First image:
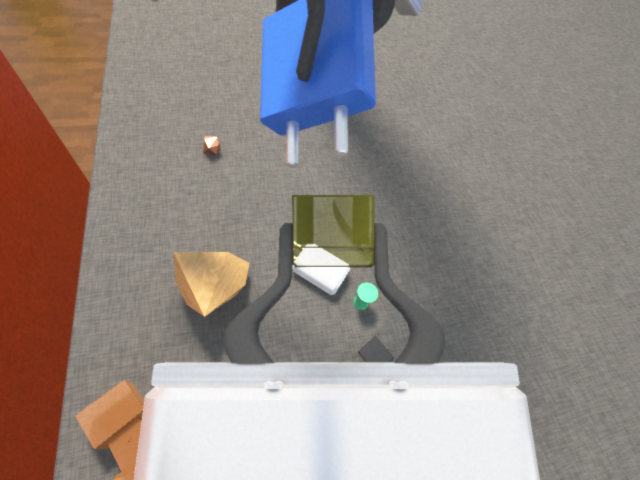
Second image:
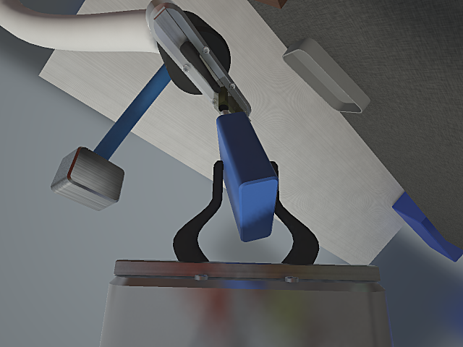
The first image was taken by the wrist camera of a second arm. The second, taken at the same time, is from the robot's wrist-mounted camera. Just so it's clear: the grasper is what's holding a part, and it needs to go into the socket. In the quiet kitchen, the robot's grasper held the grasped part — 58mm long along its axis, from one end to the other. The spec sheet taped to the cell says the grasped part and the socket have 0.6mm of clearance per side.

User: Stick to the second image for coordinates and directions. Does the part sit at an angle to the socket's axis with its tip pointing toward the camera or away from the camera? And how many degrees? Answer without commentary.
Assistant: 7 degrees away

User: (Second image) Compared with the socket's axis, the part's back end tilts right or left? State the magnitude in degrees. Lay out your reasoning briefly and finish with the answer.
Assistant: Tip at (225, 128)
50 mm back along its center line: (252, 199)
If it were straight, that would be at (229, 210)
The difference has a component of 23.4 px right
At about 2.42 px/mm, that's 23.4 / 2.42 = 9.7 mm
Its back end leans asin(9.7 / 50) = 11° that way, so its tip points left
Answer: 11 degrees right

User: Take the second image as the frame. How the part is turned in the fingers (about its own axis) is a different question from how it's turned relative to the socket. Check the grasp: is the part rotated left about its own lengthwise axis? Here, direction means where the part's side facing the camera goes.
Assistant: Yes

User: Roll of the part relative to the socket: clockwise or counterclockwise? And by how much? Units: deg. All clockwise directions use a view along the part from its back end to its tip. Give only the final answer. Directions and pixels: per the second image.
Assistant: 30 degrees clockwise

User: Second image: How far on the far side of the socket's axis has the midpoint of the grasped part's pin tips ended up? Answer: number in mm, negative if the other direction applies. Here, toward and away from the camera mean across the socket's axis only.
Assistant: -4.4
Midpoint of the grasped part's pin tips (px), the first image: (315, 160)
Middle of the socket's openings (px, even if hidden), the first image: (333, 195)
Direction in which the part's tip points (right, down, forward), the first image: [0.00, 0.98, -0.18]
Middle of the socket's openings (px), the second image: (232, 119)
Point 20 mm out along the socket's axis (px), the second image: (234, 144)
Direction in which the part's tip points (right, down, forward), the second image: [-0.23, -0.70, 0.67]
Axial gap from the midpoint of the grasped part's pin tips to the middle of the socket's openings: 11.7 mm
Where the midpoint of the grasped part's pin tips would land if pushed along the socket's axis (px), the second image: (225, 113)
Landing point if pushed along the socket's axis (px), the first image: (315, 195)
